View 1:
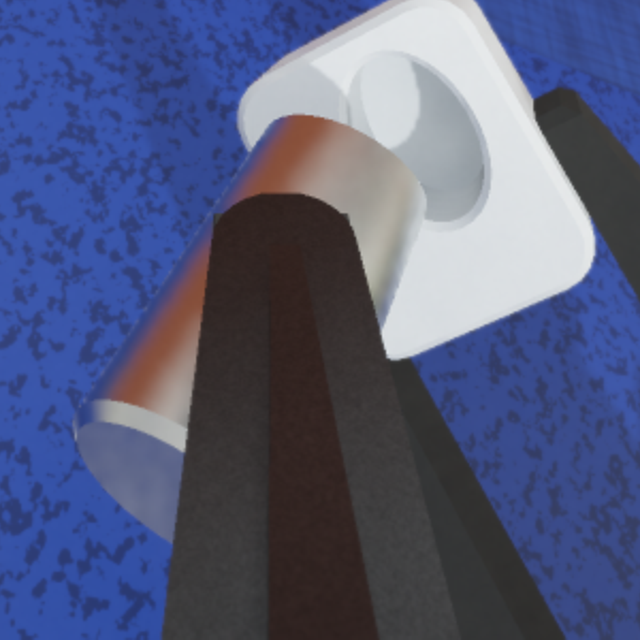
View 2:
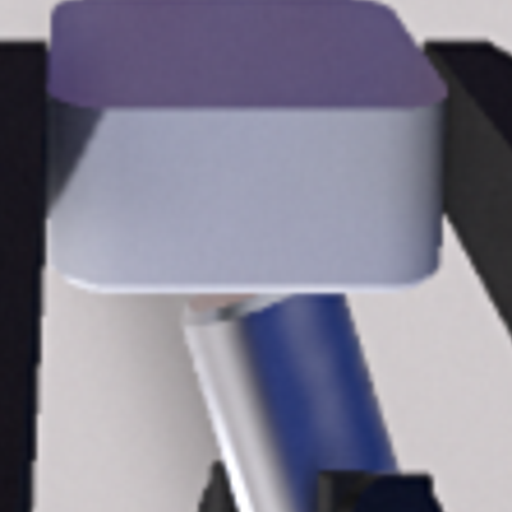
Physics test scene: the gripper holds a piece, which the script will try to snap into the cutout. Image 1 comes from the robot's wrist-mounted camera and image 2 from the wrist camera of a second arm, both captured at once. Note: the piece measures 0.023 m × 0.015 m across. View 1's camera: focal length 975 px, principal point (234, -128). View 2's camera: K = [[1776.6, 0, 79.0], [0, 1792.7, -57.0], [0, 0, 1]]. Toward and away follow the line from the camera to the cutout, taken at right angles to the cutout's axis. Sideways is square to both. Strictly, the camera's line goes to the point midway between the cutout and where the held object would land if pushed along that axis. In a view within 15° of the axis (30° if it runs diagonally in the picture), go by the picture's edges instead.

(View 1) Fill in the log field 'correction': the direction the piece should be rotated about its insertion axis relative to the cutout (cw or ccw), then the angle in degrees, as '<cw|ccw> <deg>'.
cw 37
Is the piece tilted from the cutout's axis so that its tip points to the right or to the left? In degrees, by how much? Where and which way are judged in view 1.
Right, 1°
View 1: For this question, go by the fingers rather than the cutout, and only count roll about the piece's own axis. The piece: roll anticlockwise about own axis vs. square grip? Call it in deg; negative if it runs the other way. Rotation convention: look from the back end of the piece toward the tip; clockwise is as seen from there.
-16
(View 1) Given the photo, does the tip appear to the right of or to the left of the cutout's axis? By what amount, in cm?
Left, 0.67 cm
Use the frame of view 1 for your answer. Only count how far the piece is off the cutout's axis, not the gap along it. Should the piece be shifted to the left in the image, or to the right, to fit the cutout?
It should be shifted to the right.
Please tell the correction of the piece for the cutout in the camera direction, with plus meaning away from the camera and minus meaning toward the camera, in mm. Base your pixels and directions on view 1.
-4.3 mm
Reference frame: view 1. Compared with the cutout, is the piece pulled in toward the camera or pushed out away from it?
Pushed out
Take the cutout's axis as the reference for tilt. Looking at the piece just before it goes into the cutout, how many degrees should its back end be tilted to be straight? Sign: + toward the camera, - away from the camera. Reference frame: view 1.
+21°
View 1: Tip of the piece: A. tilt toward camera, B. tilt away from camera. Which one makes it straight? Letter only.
B
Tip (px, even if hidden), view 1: (345, 167)
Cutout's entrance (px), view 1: (413, 140)
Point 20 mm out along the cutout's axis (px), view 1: (396, 188)
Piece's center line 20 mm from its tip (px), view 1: (290, 273)
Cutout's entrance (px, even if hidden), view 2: (191, 198)
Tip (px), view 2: (255, 278)
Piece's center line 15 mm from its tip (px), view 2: (296, 409)
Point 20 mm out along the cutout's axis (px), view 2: (189, 372)
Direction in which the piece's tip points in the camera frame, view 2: [-0.30, -0.95, 0.00]
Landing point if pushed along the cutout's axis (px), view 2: (257, 190)
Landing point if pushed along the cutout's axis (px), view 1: (357, 145)
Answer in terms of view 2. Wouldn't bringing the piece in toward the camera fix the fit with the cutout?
Yes
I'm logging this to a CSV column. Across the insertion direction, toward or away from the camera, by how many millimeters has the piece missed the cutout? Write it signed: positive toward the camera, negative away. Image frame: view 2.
-3.4
